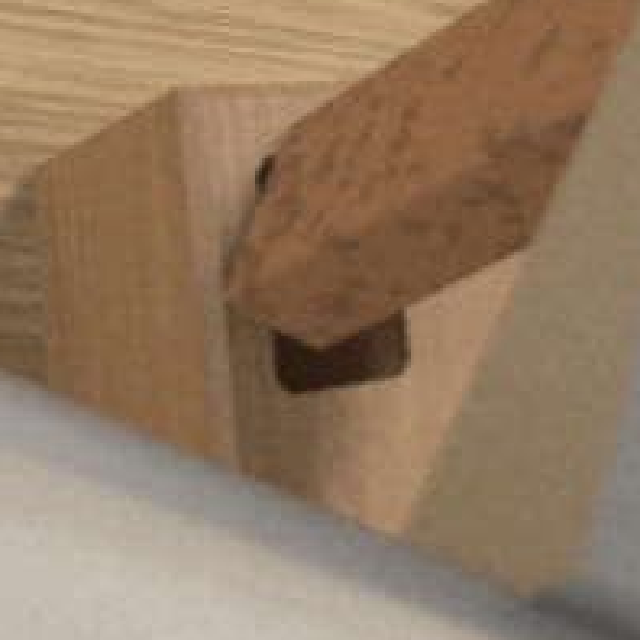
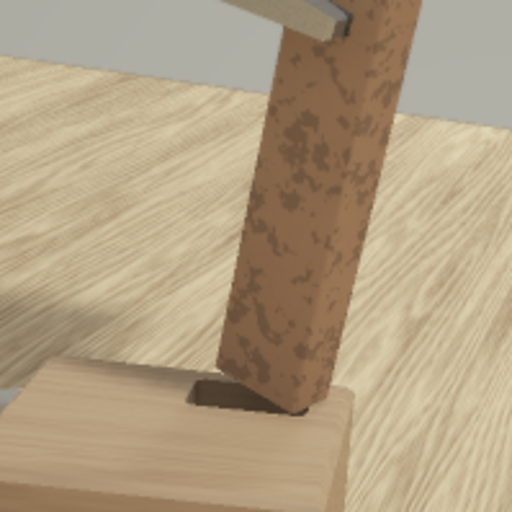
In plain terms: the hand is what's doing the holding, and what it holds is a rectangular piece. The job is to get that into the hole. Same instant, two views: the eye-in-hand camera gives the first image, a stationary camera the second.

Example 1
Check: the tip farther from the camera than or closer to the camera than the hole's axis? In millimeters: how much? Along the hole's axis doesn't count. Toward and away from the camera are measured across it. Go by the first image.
2.6 mm closer

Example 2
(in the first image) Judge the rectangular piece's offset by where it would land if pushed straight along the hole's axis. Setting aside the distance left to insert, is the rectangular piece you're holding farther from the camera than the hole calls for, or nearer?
Nearer

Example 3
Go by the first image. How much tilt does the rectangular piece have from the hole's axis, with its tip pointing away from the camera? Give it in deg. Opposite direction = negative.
-9.5

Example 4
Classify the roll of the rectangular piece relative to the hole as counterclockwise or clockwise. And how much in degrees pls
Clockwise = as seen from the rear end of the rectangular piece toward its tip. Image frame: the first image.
31.1 degrees clockwise

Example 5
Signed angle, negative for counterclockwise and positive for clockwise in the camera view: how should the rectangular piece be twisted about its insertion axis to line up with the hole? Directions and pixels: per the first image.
-31.1°
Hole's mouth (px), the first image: (334, 267)
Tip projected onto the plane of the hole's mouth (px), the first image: (297, 237)
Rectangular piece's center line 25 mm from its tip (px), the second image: (297, 264)
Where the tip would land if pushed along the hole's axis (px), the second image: (270, 393)
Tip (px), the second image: (271, 381)
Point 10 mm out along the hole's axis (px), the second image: (254, 347)
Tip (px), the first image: (307, 233)
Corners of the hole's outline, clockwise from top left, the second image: (197, 378), (314, 391), (306, 417), (183, 404)
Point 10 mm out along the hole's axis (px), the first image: (381, 252)

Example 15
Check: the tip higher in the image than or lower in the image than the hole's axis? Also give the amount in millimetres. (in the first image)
3.9 mm higher
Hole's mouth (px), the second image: (250, 397)
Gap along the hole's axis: 2.3 mm

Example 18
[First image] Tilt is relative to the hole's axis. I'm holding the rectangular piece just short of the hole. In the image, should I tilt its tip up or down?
Up

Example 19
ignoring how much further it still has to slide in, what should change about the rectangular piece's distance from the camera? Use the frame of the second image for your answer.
make it closer

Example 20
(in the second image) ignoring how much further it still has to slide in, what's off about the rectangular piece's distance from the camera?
it's too far
